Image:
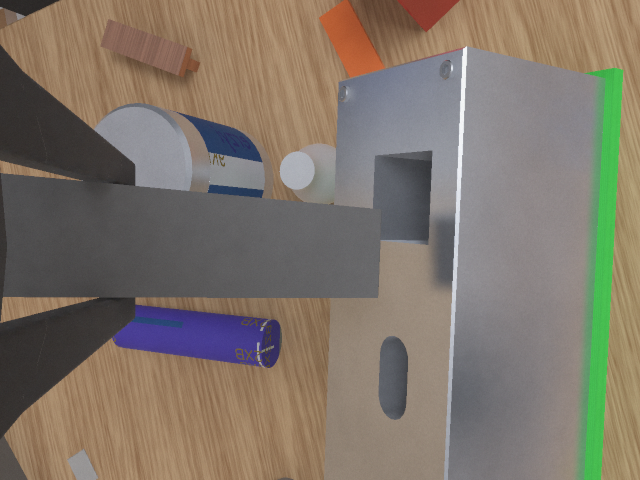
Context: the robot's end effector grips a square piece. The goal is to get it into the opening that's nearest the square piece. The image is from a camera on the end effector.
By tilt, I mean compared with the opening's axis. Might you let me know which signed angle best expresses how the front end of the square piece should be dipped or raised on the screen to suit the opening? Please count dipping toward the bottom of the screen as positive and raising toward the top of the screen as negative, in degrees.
-2°
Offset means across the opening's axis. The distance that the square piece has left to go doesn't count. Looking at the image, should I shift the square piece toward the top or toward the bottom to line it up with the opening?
Shift it toward the top of the image.
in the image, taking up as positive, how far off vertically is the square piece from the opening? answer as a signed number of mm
-16 mm
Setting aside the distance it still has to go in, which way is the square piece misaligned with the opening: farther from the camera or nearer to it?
Nearer
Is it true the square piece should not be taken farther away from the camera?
No
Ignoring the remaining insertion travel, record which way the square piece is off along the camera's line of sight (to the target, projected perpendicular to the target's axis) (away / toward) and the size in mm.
Toward, 4 mm
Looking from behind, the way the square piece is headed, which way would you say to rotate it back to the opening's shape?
Clockwise.
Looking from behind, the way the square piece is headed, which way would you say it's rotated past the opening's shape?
Counterclockwise.
